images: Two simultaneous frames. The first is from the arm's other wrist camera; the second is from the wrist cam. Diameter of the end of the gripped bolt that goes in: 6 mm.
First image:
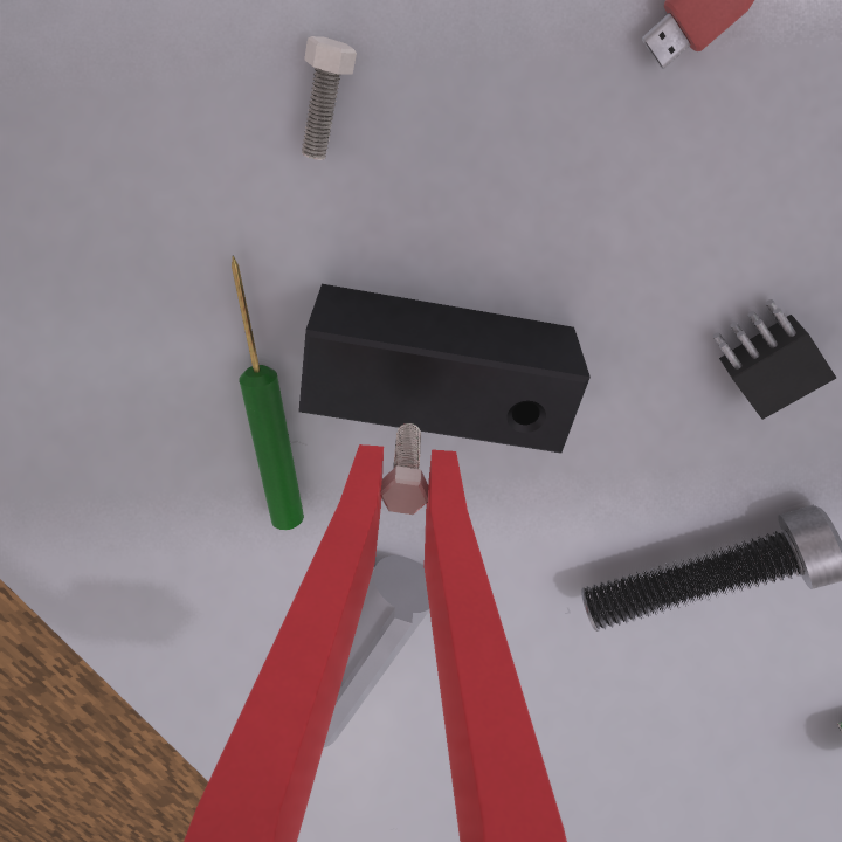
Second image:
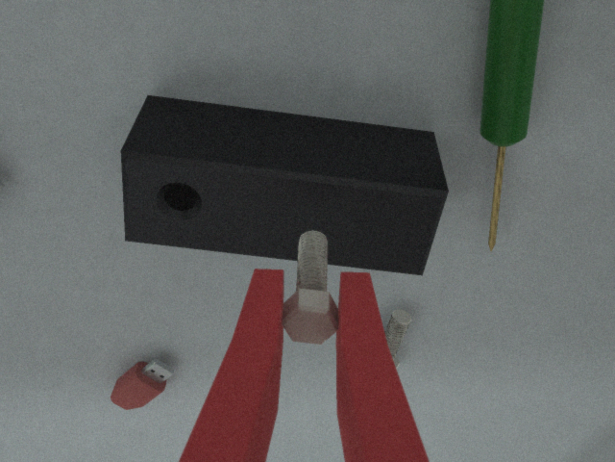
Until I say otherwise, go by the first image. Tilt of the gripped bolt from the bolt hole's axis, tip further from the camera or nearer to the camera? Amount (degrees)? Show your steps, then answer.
Tip at (408, 432)
20 mm back along its center line: (405, 485)
If it were straight, that would be at (405, 487)
The difference has a component of 1.5 px nearer to the camera
At about 3.5 px/mm, that's 1.5 / 3.5 = 0.4 mm
Its rear end leans asin(0.4 / 20) = 1° that way, so its tip points further from the camera
Final answer: 1° further

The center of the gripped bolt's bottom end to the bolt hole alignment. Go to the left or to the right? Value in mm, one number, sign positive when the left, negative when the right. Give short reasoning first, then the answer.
Tip at (408, 432), bolt hole at (526, 416)
Gap along the axis ≈ 11.4 mm
Pushed straight in, it lands at (410, 406)
Its miss has a component of 115.0 px to the left
Scale that way ≈ 3.92 px/mm
Offset = 115.0 / 3.92 = 29.3 mm
Final answer: -29.3

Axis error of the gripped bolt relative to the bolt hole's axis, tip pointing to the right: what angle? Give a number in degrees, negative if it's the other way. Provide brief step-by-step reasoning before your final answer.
Tip at (408, 432)
20 mm back along its center line: (405, 485)
If it were straight, that would be at (405, 487)
The difference has a component of 0.3 px to the right
At about 4.57 px/mm, that's 0.3 / 4.57 = 0.1 mm
Its rear end leans asin(0.1 / 20) = 0° that way
Final answer: 0

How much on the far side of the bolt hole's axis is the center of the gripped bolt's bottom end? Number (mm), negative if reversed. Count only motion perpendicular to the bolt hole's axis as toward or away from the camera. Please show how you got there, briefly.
The first image: tip at (408, 432), bolt hole at (526, 416)
The second image: tip at (313, 241), bolt hole at (179, 201)
Let g be the gap along the axis, d the offset away from the first image's camera, and s the offset to the right in the first image
s ≈ -29.3 mm
In the first image it looks -0.8 mm out along the axis: 0.59 g + 0.8 d + 0.11 s = -0.8
In the second image it looks -0.5 mm out along the axis: 0.6 g - 0.71 d + 0.37 s = -0.5
Solving: g = 11.1 mm, d = -5.2 mm
Final answer: -5.2
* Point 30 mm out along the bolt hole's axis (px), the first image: (539, 495)
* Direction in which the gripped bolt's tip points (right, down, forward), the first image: [0.03, -0.56, 0.82]
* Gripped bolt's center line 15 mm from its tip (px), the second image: (311, 291)
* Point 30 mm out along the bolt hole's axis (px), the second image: (149, 294)
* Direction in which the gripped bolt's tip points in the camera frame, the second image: [0.03, -0.62, 0.78]
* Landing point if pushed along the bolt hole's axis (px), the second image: (314, 209)
